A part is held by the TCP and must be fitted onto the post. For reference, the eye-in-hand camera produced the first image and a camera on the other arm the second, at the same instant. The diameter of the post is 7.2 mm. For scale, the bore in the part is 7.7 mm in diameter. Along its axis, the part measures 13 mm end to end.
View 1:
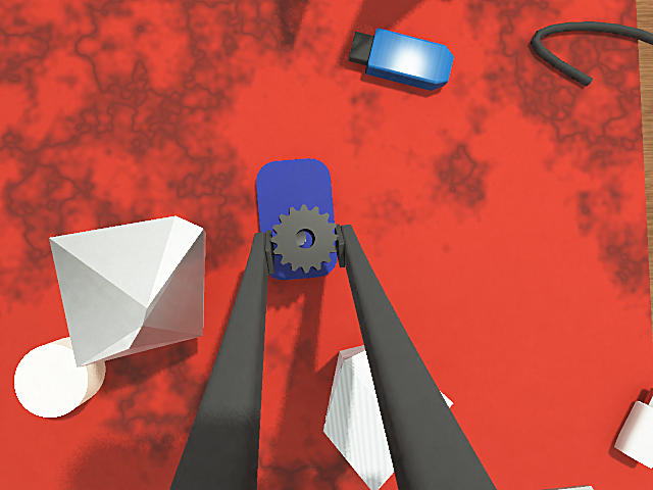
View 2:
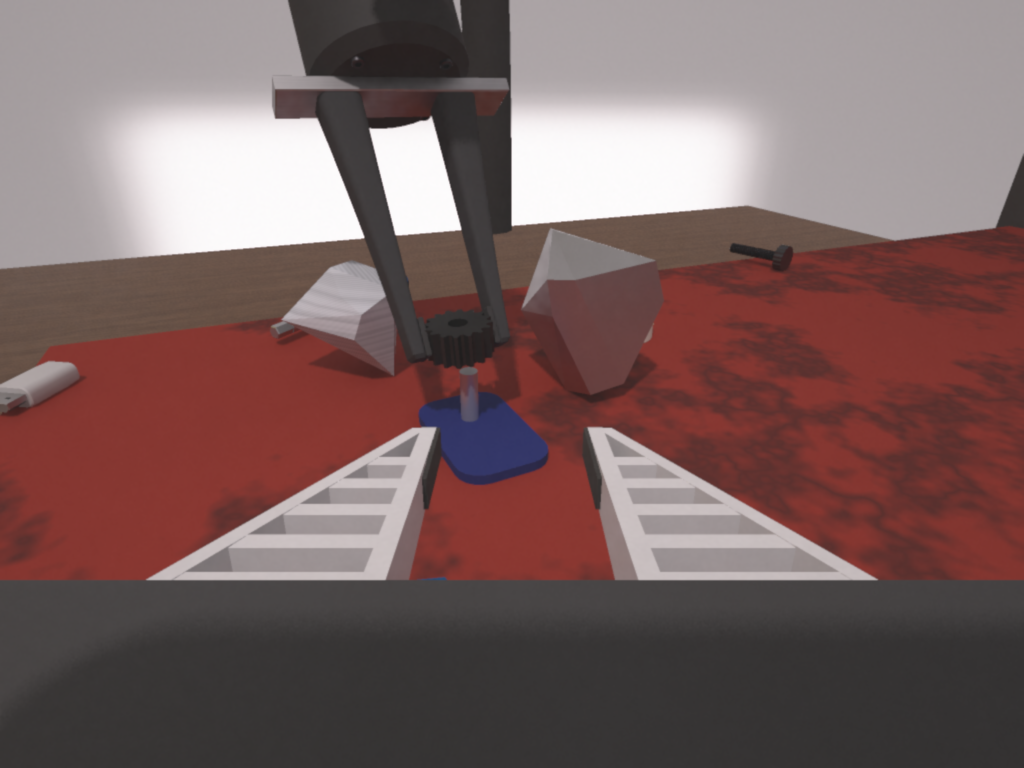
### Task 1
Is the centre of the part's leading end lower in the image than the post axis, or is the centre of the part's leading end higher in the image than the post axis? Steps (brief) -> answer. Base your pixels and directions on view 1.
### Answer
Leading end at [303, 240], post at [298, 236]
Gap along the axis ≈ 7.5 mm
Pushed straight on, it lands at [303, 241]
Its miss has a component of 4.1 px toward the bottom of the picture
Scale that way ≈ 2.27 px/mm
Offset = 4.1 / 2.27 = 1.8 mm
=> lower
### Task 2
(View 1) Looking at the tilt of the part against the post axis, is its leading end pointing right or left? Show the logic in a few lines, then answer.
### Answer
Leading end at [303, 240]
10 mm back along its center line: [304, 239]
If it were straight, that would be at [303, 239]
The difference has a component of 1.6 px right
At about 2.54 px/mm, that's 1.6 / 2.54 = 0.6 mm
Its rear end leans asin(0.6 / 10) = 3° that way, so its leading end points left
=> left
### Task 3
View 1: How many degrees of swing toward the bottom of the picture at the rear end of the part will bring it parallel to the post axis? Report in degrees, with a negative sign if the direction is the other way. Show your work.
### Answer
Leading end at [303, 240]
10 mm back along its center line: [304, 239]
If it were straight, that would be at [303, 239]
The difference has a component of 0.7 px toward the top of the picture
At about 2.54 px/mm, that's 0.7 / 2.54 = 0.3 mm
Its rear end leans asin(0.3 / 10) = 2° that way, so its leading end points toward the bottom of the picture
=> 2
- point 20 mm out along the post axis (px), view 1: [297, 234]
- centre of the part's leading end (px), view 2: [460, 352]
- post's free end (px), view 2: [468, 371]
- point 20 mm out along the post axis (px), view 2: [467, 323]
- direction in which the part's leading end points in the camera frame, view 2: [0.04, 0.86, 0.50]
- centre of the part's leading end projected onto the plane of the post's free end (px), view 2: [461, 370]
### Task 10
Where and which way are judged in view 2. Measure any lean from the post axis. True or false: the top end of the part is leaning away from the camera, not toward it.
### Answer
False
